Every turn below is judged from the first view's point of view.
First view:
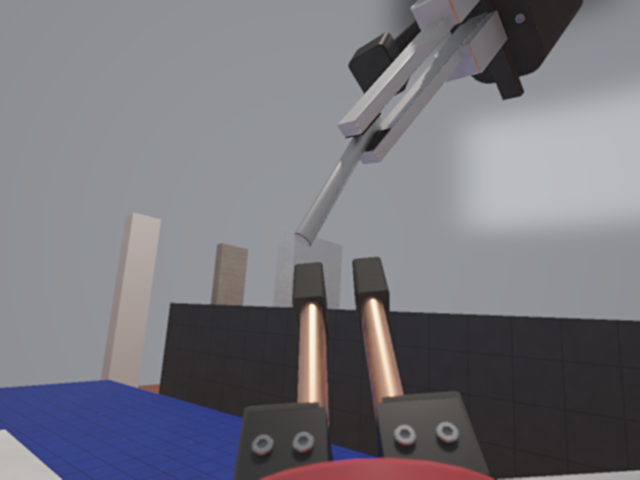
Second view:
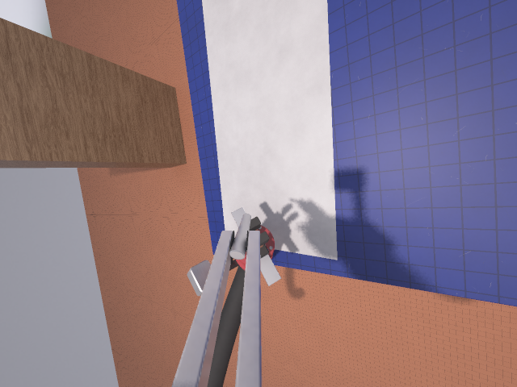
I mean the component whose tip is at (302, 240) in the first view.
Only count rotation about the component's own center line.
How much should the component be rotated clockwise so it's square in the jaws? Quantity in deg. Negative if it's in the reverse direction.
15
